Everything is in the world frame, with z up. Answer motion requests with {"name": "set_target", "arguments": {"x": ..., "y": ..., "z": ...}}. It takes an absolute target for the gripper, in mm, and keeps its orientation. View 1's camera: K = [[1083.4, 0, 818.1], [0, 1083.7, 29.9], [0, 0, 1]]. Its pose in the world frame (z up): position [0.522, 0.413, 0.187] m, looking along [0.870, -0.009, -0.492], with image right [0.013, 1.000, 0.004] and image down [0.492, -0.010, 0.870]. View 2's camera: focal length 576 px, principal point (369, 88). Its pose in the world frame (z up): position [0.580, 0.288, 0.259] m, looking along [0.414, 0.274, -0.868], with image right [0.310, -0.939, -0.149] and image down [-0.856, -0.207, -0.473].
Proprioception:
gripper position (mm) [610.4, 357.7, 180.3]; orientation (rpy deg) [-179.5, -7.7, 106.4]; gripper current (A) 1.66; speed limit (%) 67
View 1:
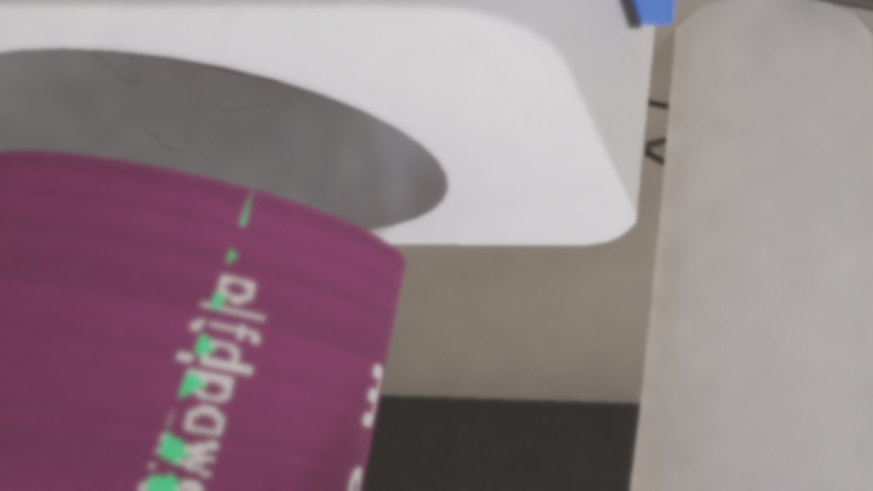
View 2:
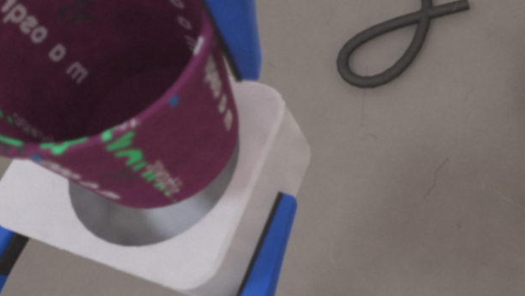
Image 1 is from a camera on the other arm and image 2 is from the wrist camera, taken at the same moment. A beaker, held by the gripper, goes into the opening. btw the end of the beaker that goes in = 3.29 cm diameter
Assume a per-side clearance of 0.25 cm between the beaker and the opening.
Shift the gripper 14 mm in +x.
{"name": "set_target", "arguments": {"x": 624.4, "y": 357.7, "z": 180.3}}

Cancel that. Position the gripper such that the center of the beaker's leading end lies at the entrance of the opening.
{"name": "set_target", "arguments": {"x": 605.9, "y": 359.2, "z": 176.4}}
